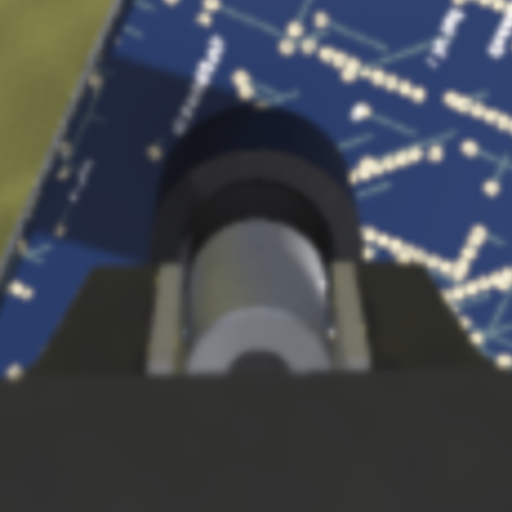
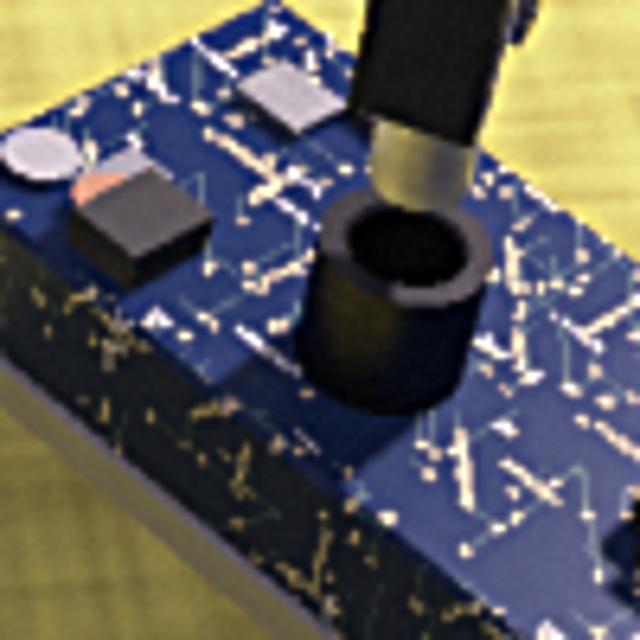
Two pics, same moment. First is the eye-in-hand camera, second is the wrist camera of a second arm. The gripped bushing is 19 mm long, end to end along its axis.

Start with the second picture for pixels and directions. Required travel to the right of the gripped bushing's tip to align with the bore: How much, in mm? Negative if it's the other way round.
+0.4
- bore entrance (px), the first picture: [256, 254]
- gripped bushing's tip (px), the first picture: [257, 283]
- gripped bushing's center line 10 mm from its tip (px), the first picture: [258, 332]
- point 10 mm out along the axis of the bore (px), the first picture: [257, 298]
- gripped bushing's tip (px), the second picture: [418, 176]
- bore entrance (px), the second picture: [406, 244]
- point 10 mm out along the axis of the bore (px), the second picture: [427, 161]
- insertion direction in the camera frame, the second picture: [-0.14, 0.71, 0.69]
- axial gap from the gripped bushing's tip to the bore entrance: 8.1 mm
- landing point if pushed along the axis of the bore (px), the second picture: [402, 242]
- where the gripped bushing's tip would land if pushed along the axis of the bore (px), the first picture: [256, 248]

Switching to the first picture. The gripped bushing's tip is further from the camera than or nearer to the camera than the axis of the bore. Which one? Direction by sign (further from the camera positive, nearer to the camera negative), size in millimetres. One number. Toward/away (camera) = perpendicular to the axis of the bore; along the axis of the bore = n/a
-0.4
